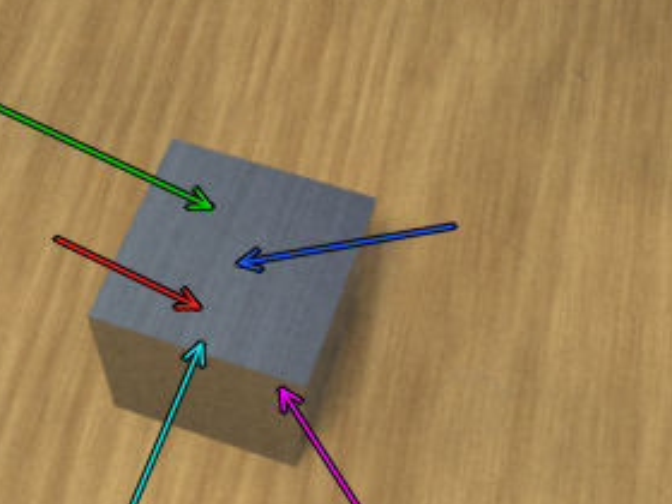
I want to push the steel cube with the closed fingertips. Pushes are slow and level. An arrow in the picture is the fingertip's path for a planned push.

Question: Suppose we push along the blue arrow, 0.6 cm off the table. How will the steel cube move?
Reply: It slides, and turns counterclockwise by about 10° (seen from above).
